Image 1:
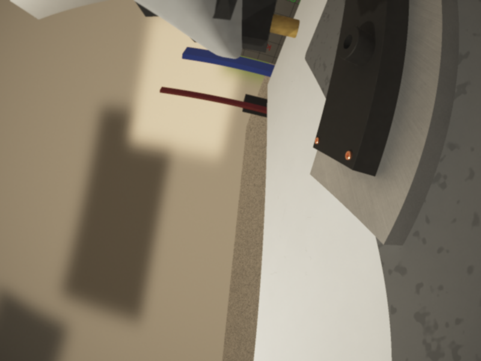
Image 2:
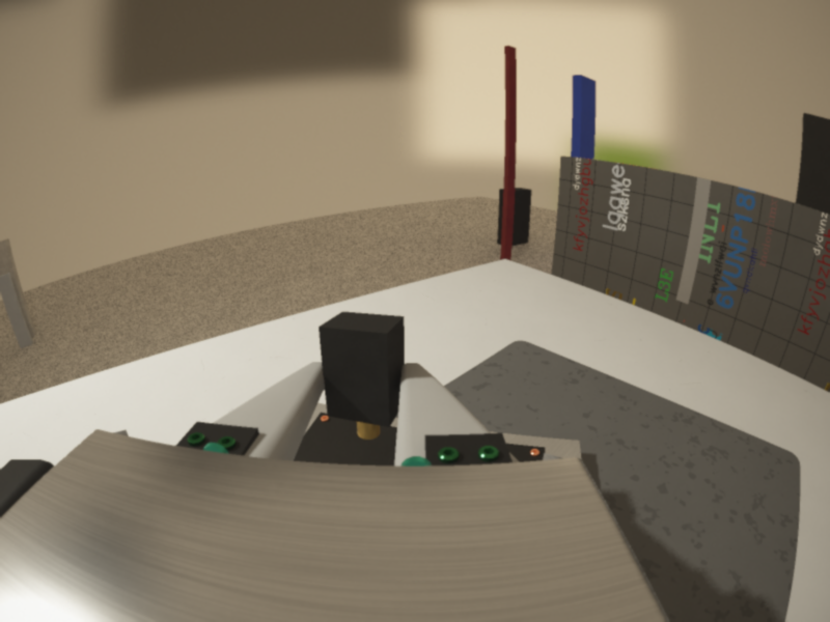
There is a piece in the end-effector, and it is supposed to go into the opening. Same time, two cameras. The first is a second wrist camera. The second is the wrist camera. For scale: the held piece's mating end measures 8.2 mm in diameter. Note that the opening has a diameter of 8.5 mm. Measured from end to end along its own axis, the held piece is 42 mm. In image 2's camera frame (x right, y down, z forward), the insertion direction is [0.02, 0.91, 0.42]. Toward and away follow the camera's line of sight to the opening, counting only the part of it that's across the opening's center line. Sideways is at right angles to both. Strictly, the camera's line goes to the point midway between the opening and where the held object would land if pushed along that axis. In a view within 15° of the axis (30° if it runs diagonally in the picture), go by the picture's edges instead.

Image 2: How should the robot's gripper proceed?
Swing the piece's rear end 8.5° toward the camera, pivoting on its tip. Shift the piece 15.0 mm right and 9.4 mm away from the camera. Then push it straight in.
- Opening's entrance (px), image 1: [347, 41]
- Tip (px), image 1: [297, 29]
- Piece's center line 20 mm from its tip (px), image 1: [248, 18]
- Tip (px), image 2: [368, 433]
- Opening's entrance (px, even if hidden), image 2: [410, 466]
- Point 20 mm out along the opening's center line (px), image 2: [408, 433]
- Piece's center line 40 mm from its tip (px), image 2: [362, 328]
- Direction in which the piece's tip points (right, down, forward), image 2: [0.00, 0.96, 0.28]
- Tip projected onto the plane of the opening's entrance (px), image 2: [375, 485]
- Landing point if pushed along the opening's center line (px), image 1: [359, 55]

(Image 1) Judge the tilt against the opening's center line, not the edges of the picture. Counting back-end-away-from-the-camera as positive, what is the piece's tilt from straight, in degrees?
7.2 degrees

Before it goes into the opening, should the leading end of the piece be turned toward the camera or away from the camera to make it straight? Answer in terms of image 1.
away
